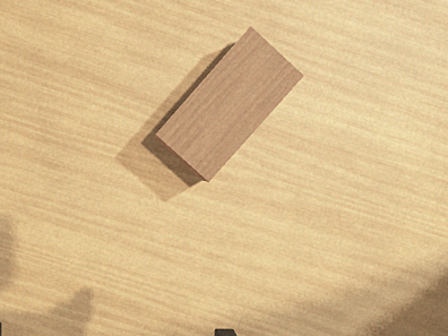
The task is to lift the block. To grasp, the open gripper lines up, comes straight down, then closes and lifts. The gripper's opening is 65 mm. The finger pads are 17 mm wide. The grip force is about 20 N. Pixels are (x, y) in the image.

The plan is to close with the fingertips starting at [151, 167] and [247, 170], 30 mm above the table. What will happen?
A finger catches its edge, and pushes it aside.
